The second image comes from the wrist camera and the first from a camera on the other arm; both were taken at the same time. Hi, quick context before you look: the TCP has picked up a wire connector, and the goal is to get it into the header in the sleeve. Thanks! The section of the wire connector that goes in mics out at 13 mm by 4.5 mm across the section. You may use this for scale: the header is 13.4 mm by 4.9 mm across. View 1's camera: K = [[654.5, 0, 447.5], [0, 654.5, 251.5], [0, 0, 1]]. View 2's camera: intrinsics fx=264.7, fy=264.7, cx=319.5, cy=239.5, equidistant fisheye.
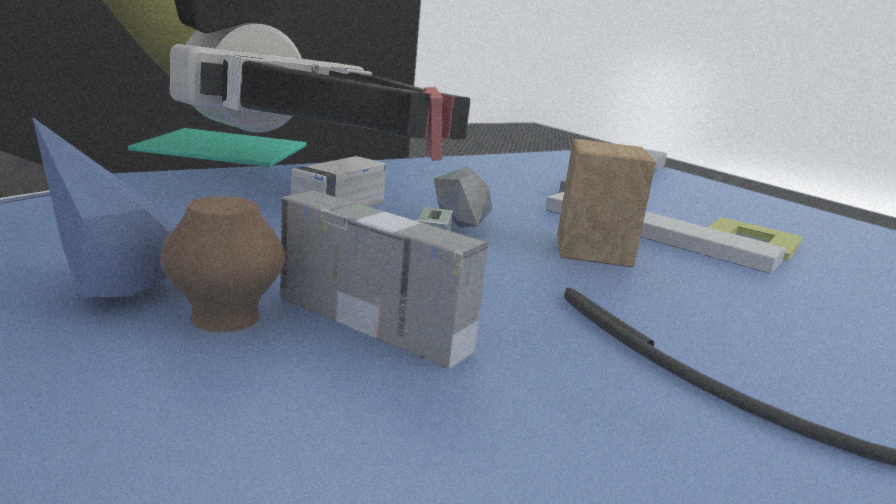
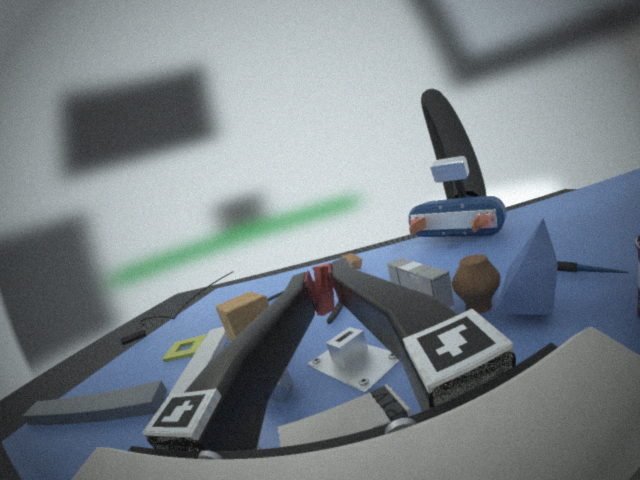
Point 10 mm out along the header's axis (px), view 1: (437, 192)
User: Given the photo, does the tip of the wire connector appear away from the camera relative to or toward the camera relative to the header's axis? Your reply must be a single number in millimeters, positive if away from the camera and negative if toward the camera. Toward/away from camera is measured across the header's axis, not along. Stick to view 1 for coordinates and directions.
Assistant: +11.1
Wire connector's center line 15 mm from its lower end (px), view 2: (324, 288)
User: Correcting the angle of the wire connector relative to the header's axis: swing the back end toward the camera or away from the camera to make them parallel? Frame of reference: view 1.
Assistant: Away
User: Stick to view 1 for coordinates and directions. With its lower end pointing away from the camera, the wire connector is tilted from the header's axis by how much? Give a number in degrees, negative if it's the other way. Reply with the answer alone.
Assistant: +13
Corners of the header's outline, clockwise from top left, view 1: (431, 210), (442, 211), (438, 219), (427, 218)
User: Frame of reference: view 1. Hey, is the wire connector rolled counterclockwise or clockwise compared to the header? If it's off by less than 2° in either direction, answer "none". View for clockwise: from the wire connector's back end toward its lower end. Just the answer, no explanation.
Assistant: Counterclockwise
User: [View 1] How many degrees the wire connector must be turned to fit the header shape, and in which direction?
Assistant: 20° clockwise
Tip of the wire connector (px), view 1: (433, 154)
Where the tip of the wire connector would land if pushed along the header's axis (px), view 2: (336, 346)
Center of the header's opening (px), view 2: (344, 336)
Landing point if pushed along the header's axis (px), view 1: (429, 207)
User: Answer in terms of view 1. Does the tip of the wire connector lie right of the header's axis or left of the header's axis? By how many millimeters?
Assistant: 2.9 mm left
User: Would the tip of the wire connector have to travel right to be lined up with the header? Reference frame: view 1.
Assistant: Yes
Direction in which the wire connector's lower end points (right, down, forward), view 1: [0.00, 0.84, 0.54]
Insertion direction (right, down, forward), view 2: [0.28, 0.95, 0.12]
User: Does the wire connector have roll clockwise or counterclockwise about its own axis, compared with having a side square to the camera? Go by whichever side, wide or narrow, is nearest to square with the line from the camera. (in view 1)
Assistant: Counterclockwise
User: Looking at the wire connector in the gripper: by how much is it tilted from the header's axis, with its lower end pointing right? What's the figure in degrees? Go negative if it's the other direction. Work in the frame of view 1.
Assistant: +5
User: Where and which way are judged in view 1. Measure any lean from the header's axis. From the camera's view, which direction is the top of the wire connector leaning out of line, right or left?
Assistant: Left
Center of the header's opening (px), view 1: (434, 214)
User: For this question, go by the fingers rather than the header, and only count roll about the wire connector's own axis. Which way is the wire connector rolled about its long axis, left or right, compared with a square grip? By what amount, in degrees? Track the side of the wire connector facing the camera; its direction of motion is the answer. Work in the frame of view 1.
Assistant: 29° left
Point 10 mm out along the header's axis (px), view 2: (340, 323)
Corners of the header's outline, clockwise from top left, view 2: (334, 340), (349, 330), (354, 332), (339, 342)
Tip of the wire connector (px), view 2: (326, 312)
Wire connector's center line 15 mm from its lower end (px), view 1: (433, 122)
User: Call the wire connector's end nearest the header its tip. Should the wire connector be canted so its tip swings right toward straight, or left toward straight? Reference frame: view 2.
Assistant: Right
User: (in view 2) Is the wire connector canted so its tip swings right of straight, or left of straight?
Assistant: Left
